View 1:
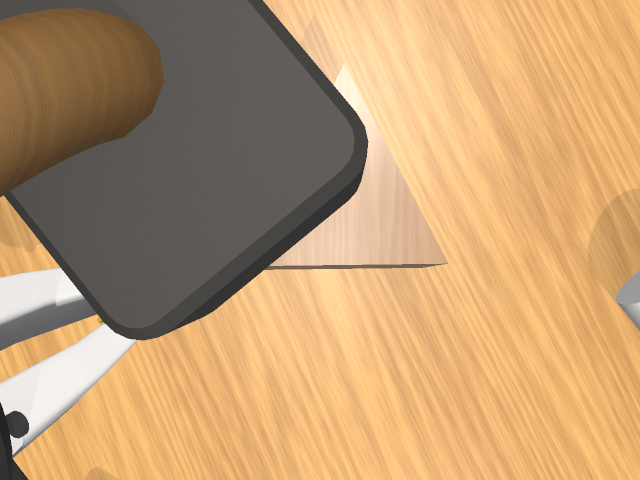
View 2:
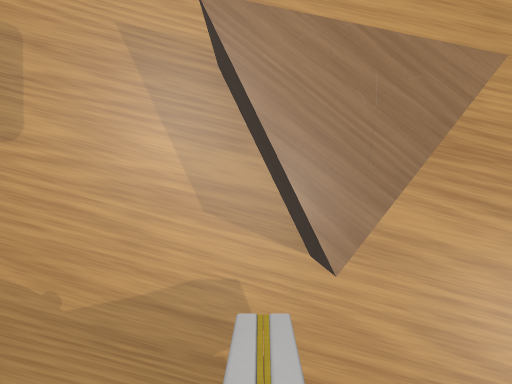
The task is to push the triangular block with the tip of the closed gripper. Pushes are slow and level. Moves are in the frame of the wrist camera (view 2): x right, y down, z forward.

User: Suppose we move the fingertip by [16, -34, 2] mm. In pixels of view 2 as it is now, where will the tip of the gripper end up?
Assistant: [321, 213]

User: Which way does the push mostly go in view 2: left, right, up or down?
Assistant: up

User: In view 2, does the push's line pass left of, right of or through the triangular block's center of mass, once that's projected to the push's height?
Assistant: Right of it

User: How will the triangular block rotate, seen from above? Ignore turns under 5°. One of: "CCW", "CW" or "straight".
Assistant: CCW
